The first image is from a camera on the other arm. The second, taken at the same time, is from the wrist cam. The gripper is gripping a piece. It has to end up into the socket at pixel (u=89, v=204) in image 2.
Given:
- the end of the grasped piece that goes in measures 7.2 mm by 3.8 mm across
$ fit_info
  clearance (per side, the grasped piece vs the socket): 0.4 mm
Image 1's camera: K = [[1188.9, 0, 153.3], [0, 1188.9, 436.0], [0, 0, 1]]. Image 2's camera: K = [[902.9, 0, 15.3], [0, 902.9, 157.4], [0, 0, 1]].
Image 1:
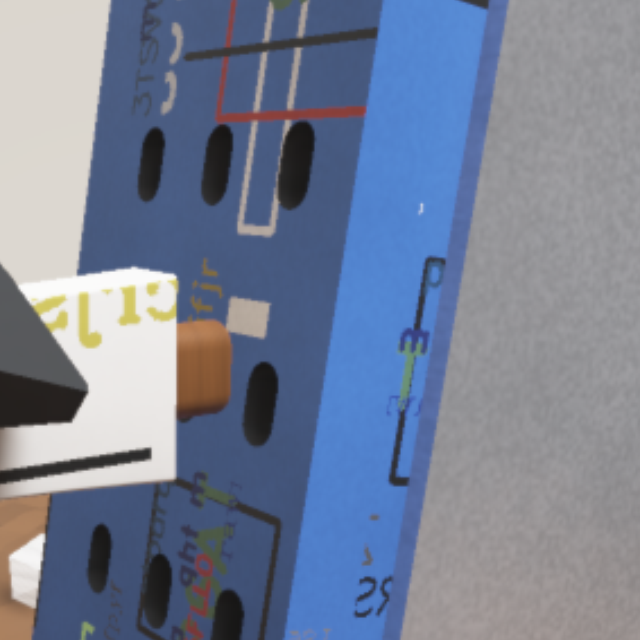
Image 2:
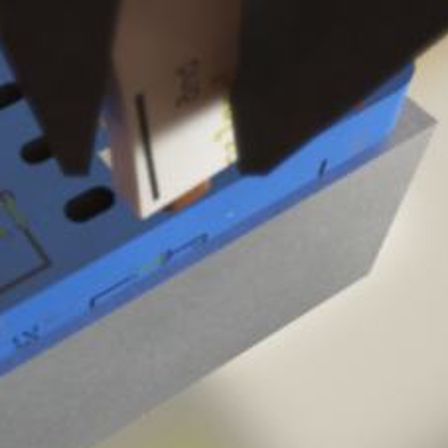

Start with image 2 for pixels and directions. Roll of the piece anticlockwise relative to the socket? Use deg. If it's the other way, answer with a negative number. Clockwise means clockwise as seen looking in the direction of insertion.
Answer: -1
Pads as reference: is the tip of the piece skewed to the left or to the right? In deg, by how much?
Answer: right, 12°
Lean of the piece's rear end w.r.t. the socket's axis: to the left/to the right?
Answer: left
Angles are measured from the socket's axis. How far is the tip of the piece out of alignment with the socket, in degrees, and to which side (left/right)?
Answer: 7 degrees, right
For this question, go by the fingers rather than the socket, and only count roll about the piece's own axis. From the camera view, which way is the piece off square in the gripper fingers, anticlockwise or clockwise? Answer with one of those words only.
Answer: anticlockwise
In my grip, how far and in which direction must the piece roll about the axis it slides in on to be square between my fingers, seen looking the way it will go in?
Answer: 30° clockwise
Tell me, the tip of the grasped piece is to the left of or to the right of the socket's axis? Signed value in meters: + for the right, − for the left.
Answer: +0.012
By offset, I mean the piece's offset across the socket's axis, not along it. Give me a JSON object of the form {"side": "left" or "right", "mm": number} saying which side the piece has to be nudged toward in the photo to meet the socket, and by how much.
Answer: {"side": "left", "mm": 12}
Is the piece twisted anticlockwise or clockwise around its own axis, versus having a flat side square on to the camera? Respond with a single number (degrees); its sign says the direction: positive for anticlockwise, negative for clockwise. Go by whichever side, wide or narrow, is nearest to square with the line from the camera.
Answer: +30
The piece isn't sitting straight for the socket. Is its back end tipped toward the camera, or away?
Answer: Toward
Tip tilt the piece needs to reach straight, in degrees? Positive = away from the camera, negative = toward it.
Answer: -7°
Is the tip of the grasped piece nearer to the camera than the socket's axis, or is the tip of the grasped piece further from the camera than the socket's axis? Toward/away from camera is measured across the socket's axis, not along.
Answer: nearer
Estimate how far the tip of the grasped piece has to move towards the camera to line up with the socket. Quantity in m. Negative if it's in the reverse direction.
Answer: -0.008
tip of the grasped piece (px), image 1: (216, 366)
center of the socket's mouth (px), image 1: (260, 404)
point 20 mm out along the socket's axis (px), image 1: (74, 392)
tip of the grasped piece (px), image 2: (181, 192)
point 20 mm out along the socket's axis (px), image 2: (87, 114)
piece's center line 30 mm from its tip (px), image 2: (165, 40)
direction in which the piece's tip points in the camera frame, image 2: [0.20, 0.51, 0.83]
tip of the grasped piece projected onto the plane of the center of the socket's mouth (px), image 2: (173, 259)
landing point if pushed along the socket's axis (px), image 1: (368, 378)
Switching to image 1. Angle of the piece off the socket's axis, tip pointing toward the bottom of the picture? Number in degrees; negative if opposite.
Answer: -10
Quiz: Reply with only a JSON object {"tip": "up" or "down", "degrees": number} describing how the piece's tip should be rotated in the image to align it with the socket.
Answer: {"tip": "down", "degrees": 10}
